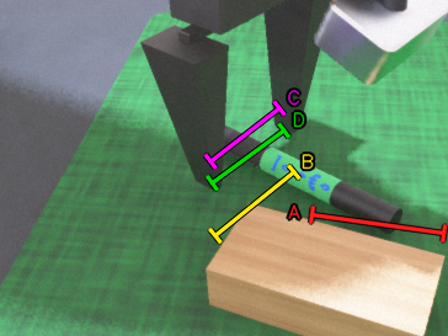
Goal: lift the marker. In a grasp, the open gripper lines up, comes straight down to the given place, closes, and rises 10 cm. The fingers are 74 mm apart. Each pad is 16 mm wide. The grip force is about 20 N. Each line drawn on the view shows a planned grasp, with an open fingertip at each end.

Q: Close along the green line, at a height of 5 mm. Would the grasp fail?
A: No
